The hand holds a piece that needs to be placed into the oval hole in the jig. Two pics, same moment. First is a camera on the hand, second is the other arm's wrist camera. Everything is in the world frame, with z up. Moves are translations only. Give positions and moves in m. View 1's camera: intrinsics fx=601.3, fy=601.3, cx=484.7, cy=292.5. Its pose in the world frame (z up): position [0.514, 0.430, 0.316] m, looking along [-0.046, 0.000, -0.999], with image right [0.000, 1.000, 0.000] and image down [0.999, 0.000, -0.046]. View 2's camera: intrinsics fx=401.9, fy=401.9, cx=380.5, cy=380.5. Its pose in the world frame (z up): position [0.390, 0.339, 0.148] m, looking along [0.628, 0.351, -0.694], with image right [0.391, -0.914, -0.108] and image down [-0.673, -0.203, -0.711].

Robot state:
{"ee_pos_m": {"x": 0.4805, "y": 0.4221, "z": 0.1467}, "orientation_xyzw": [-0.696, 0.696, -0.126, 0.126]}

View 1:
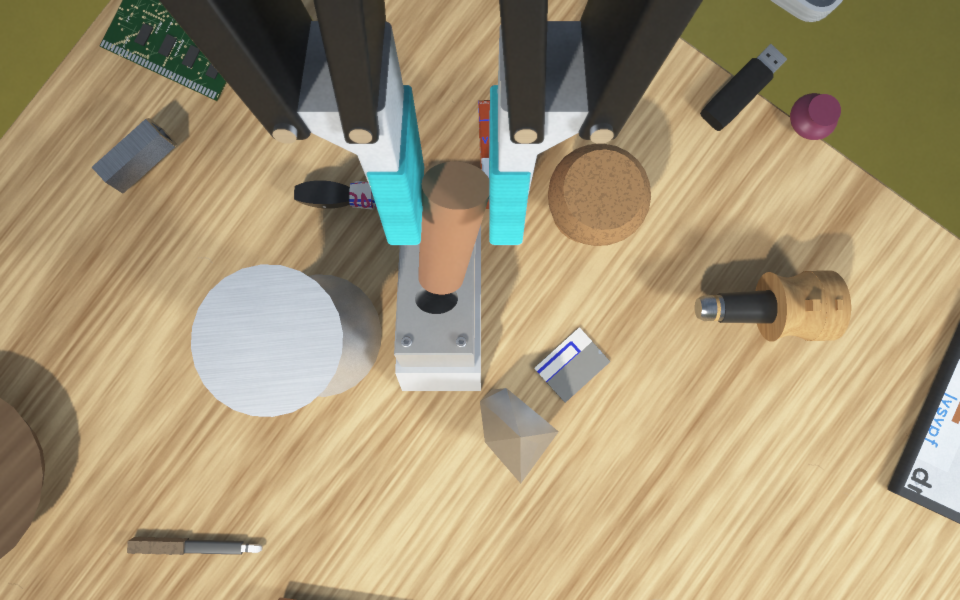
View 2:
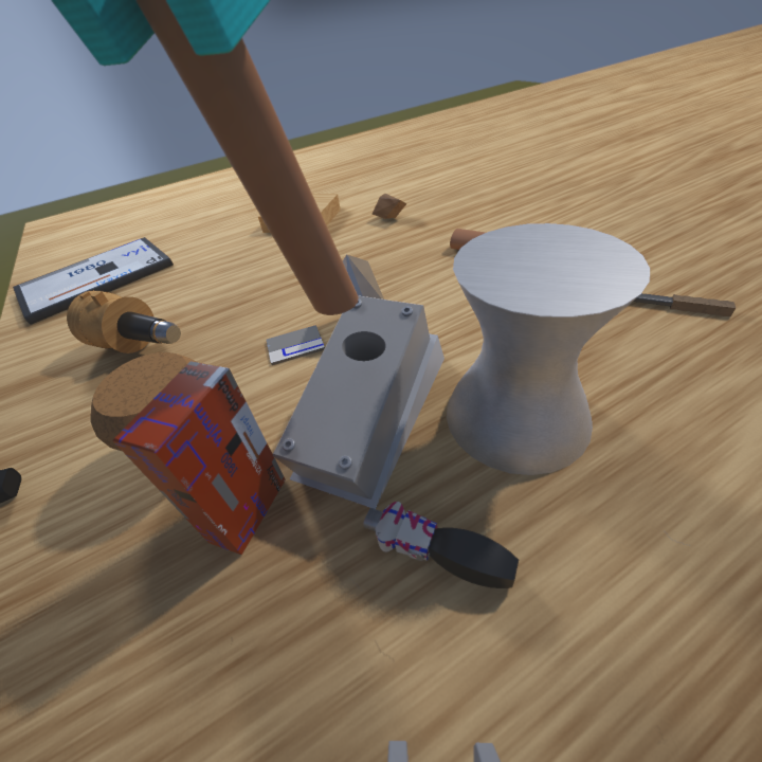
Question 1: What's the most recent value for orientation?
[-0.696, 0.696, -0.126, 0.126]

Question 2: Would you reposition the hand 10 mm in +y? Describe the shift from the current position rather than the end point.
{"x": 0.0000, "y": 0.0100, "z": 0.0000}

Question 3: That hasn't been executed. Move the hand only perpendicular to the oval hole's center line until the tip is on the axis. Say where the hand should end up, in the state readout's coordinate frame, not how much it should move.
{"x": 0.4802, "y": 0.4182, "z": 0.1466}
